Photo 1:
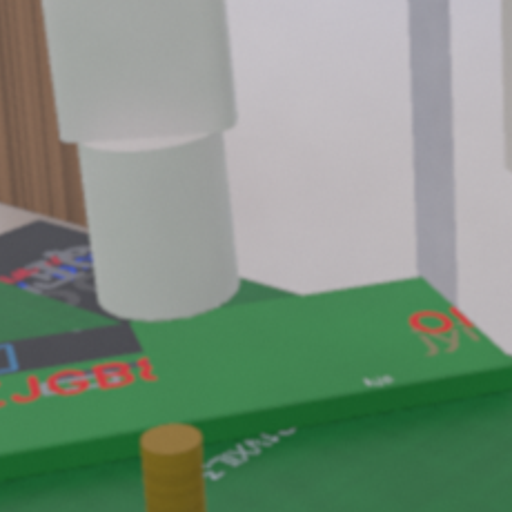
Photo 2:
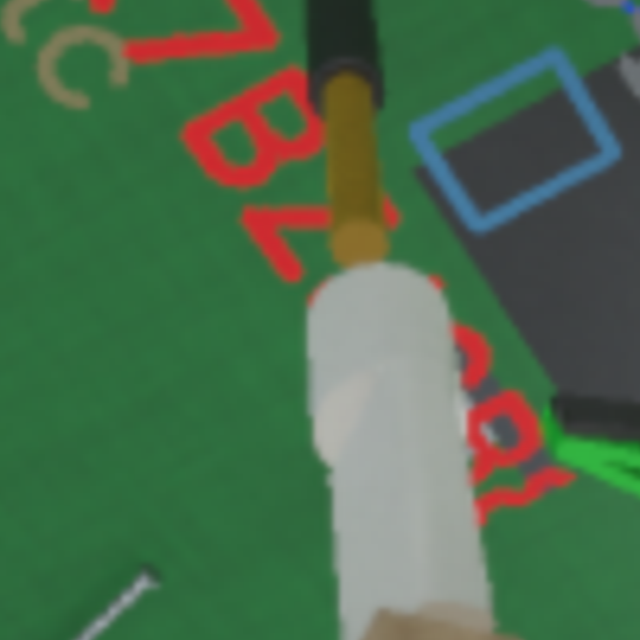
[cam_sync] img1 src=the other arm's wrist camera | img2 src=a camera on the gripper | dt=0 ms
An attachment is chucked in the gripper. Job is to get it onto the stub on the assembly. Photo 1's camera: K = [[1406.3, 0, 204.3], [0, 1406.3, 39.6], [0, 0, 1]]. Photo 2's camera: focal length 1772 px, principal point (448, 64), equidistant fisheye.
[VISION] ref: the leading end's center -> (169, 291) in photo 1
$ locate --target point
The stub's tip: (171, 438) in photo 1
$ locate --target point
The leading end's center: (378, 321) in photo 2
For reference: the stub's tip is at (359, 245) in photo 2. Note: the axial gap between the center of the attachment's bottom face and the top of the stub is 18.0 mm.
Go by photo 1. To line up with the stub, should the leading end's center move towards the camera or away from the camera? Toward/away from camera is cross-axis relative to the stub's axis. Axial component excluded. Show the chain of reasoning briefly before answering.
Photo 1: leading end at (169, 291), stub at (171, 438)
Photo 2: leading end at (378, 321), stub at (359, 245)
Let g be the gap along the axis, d the offset away from photo 1's camera, and s the offset to the right in photo 1
s ≈ 1.0 mm
In photo 1 it looks 15.4 mm out along the axis: 0.88 g + 0.47 d = 15.4
In photo 2 it looks 1.2 mm across the axis (right is positive): -0.95 d + 0.3 s = 1.2
Solving: g = 18.0 mm, d = -0.9 mm
So: away
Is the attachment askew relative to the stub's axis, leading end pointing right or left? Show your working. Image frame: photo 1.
Leading end at (169, 291)
30 mm back along its center line: (137, 25)
If it were straight, that would be at (149, 22)
The difference has a component of 12.1 px left
At about 9.59 px/mm, that's 12.1 / 9.59 = 1.3 mm
Its tail end leans asin(1.3 / 30) = 2° that way, so its leading end points right
So: right
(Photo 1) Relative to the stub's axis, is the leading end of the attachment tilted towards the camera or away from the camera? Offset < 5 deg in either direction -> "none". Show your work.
Leading end at (169, 291)
30 mm back along its center line: (137, 25)
If it were straight, that would be at (149, 22)
The difference has a component of 1.2 px towards the camera
At about 1.88 px/mm, that's 1.2 / 1.88 = 0.6 mm
Its tail end leans asin(0.6 / 30) = 1° that way, so its leading end points away from the camera
So: none
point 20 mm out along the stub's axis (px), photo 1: (158, 271)
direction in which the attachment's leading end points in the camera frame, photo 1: [0.10, 0.97, 0.23]
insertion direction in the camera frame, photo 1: [0.06, 0.98, 0.21]
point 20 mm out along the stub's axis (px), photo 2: (368, 337)
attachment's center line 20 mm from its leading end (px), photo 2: (391, 436)
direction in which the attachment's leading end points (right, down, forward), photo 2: [-0.10, -0.45, 0.89]
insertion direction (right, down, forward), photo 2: [-0.09, -0.41, 0.91]
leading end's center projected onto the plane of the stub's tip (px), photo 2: (369, 239)
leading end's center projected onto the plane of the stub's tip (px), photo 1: (180, 442)
